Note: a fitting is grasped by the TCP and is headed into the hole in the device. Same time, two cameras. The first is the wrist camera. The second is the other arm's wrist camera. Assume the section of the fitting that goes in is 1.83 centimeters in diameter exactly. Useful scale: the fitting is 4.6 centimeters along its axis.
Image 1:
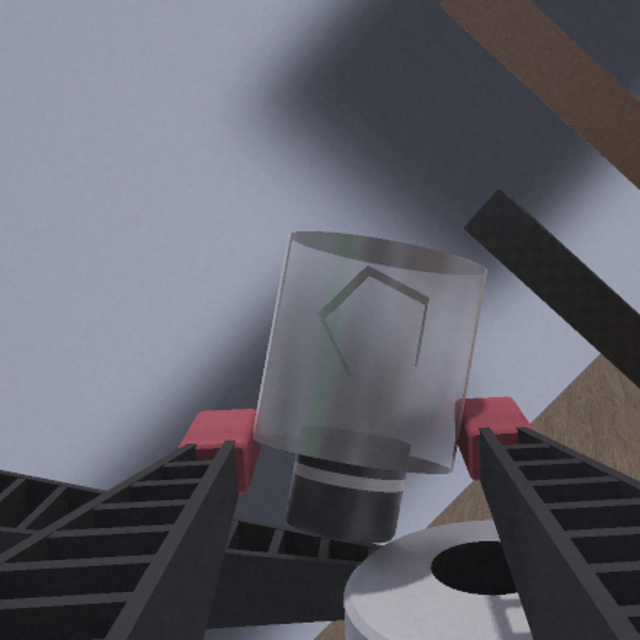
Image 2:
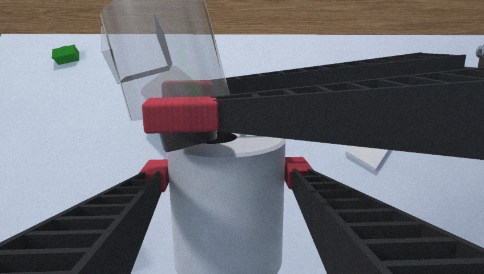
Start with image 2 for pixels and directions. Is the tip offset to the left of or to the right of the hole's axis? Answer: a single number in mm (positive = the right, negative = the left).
-8.3
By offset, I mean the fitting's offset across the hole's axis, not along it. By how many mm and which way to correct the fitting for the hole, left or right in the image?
8.3 mm right
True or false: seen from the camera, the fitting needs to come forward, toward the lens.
False
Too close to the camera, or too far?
Too close.
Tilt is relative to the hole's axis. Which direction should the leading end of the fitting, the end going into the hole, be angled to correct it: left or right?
left
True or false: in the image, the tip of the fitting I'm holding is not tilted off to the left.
True
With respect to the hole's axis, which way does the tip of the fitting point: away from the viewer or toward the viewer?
Toward
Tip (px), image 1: [339, 529]
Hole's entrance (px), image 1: [489, 566]
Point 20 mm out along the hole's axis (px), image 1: [488, 445]
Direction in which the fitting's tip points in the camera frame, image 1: [-0.17, 0.98, -0.04]
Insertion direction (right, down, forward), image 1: [0.03, 0.98, 0.20]
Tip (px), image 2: [191, 145]
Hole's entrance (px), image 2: [213, 137]
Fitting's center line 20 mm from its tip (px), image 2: [175, 86]
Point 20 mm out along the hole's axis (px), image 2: [212, 87]
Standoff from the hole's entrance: 4.0 mm
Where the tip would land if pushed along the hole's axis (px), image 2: [191, 156]
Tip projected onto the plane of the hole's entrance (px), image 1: [340, 552]
